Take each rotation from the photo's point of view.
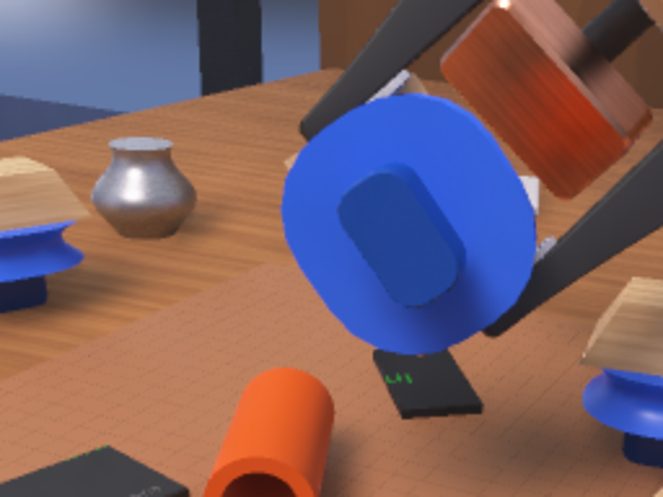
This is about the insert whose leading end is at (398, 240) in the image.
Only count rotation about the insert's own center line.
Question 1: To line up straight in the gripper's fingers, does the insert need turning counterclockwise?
Yes

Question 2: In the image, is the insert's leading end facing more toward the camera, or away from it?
Toward
